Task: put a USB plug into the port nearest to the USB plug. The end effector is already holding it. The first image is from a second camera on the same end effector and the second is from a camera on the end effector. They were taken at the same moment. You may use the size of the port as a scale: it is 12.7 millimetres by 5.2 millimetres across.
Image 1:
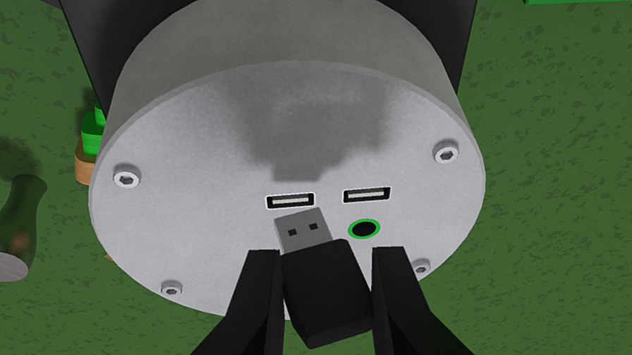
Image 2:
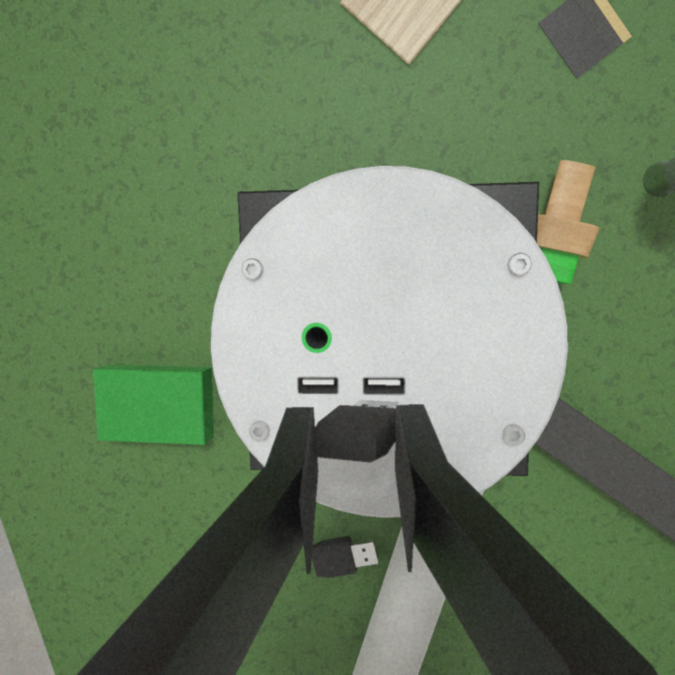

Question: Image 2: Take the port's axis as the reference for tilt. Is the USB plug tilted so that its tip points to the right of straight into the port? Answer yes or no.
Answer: yes
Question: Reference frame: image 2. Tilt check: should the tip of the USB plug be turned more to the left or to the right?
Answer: left
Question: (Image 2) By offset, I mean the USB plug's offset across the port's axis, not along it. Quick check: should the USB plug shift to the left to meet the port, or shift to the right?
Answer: It should shift to the right.
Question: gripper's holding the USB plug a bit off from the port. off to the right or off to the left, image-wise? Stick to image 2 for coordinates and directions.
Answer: to the left
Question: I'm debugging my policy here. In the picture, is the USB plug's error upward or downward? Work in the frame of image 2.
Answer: Downward
